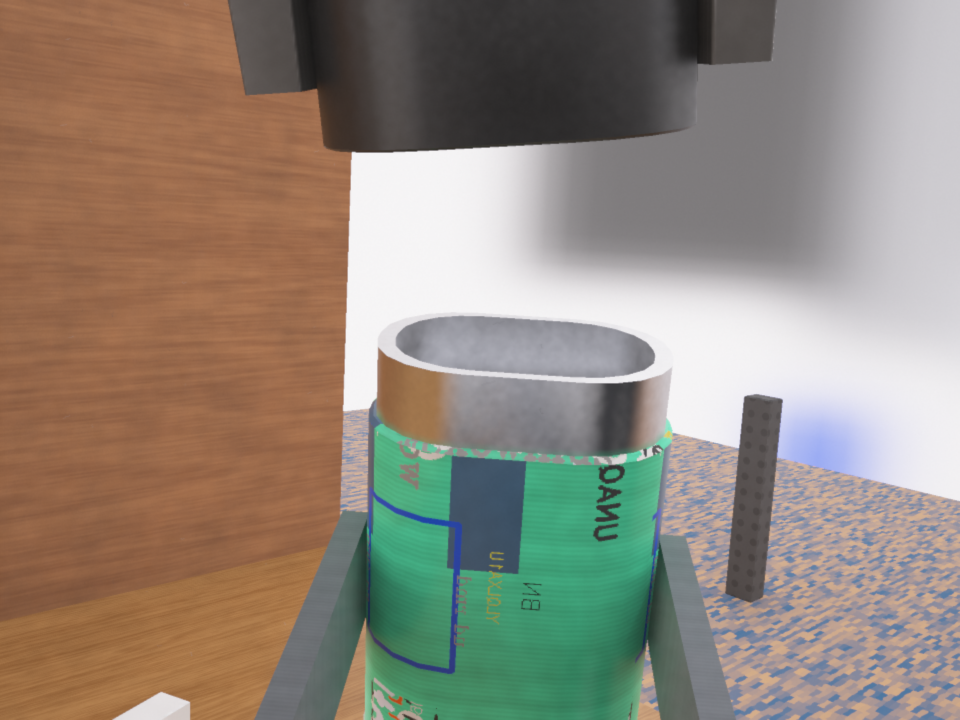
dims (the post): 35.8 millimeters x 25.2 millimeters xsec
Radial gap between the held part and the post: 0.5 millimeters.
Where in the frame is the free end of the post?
[524, 344]
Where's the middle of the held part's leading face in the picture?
[509, 133]
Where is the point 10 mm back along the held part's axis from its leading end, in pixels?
[503, 35]
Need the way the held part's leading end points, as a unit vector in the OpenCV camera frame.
[0.06, 0.95, 0.31]
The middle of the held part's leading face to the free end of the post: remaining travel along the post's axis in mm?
25 mm
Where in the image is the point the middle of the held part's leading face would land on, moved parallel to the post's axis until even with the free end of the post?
[496, 357]
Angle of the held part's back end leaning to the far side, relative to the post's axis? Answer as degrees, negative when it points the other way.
0
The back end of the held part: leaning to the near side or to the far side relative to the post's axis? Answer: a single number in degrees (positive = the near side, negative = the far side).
0
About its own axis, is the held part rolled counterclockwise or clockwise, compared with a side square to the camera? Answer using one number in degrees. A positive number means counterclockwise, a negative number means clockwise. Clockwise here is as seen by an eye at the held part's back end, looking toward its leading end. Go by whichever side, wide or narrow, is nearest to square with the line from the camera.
-3
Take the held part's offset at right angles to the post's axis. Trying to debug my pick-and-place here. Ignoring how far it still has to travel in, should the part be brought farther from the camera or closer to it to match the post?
Farther
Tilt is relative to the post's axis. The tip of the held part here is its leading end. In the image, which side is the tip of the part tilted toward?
Right
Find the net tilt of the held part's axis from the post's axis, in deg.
7
